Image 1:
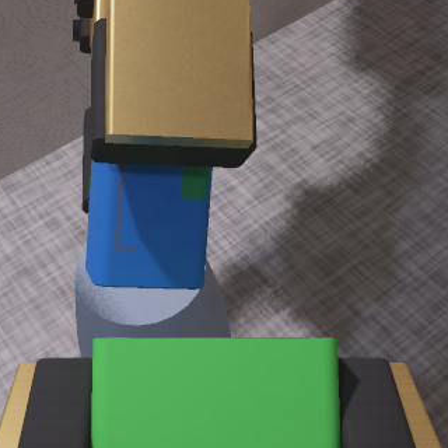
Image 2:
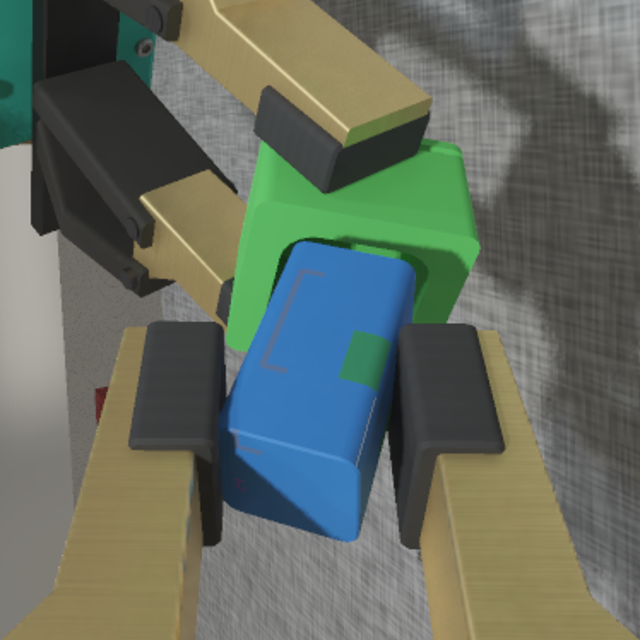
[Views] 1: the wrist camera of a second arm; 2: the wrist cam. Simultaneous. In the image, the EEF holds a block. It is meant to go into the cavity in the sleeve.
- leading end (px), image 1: x=142, y=278
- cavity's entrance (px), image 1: x=210, y=337
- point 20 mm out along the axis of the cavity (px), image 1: x=209, y=212
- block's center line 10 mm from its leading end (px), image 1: x=146, y=214
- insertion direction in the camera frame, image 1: [0.00, 0.99, -0.16]
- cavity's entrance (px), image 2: x=345, y=297
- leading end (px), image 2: x=353, y=292
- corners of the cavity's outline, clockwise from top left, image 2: x=286, y=231, x=438, y=258, x=397, y=356, x=260, y=333
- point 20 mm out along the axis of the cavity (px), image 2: x=345, y=406
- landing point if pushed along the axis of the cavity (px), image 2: x=352, y=246
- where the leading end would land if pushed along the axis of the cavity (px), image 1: x=141, y=337

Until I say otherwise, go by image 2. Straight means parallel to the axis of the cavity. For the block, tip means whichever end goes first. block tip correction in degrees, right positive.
-15

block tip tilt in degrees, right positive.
15

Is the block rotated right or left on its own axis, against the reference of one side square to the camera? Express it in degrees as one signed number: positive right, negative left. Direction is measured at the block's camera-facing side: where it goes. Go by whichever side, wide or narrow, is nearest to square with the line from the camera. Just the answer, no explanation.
-13

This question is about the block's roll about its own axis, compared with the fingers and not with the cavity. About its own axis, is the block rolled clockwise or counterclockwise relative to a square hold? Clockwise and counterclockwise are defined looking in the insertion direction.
counterclockwise

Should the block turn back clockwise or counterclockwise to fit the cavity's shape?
clockwise

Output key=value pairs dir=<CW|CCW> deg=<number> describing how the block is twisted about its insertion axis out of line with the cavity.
dir=CCW deg=13

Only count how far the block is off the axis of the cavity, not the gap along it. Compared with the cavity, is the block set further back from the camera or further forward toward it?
Further forward

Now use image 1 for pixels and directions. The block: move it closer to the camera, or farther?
Farther

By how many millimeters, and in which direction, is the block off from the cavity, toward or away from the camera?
1.3 mm toward the camera
